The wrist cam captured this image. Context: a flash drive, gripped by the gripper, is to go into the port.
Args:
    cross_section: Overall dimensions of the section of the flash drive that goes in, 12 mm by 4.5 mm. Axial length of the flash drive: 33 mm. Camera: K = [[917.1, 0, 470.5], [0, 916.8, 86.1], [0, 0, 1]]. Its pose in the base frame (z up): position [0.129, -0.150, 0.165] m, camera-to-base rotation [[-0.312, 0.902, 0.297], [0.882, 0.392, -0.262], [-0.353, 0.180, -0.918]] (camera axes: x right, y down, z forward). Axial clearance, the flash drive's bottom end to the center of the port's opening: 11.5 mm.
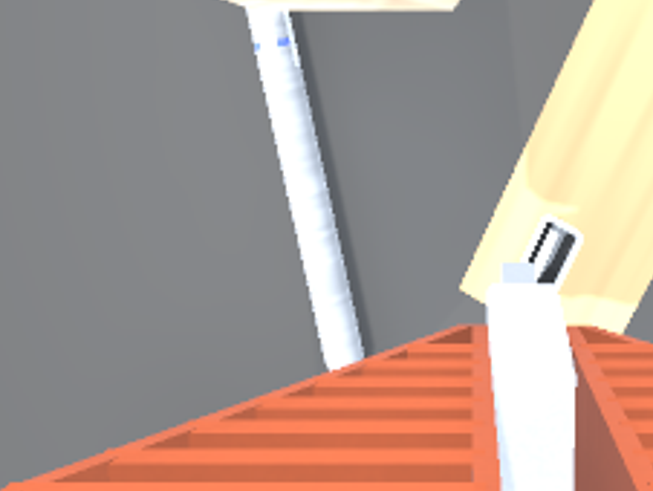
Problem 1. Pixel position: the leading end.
(516, 302)
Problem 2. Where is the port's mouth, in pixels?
(545, 262)
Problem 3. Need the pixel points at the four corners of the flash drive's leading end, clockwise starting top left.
(500, 261), (533, 261), (532, 342), (500, 342)
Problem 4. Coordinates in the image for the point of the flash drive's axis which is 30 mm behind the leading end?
(530, 421)
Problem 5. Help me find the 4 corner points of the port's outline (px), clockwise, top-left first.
(547, 219), (577, 236), (543, 305), (514, 287)
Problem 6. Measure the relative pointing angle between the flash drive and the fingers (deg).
0.0°
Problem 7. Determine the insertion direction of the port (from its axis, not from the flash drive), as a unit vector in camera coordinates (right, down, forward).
[0.35, -0.18, 0.92]
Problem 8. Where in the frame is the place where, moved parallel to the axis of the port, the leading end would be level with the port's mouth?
(540, 272)
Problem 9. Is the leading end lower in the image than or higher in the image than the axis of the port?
Lower
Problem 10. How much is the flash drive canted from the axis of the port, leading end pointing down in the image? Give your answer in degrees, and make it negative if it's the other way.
0.0
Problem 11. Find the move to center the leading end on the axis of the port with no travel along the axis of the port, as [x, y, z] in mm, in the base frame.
[-1.8, 0.2, 0.0]
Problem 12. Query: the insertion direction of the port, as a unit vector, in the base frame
[0.00, 0.00, -1.00]
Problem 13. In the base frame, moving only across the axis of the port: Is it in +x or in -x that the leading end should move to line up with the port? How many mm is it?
-x, 1.8 mm
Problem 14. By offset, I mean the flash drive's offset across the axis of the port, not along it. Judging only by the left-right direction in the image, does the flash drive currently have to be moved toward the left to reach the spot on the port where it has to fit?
No
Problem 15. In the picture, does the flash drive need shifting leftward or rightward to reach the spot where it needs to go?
It needs shifting rightward.
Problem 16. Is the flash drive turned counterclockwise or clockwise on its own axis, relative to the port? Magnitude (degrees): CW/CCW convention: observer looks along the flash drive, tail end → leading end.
Counterclockwise, 23.8°
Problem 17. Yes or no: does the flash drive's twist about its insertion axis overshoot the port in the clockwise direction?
No
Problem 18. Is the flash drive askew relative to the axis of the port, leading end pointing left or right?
Left
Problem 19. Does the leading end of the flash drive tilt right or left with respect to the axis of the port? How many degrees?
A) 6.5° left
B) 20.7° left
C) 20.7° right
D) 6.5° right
B
